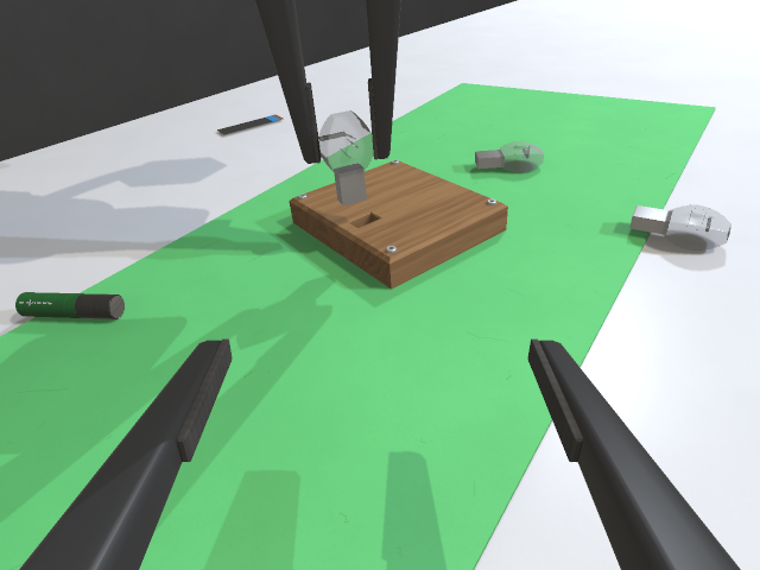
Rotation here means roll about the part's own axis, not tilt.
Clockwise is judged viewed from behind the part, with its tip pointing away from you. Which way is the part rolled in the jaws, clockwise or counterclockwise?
Counterclockwise
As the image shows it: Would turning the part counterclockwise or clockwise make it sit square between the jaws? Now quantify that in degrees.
25° clockwise
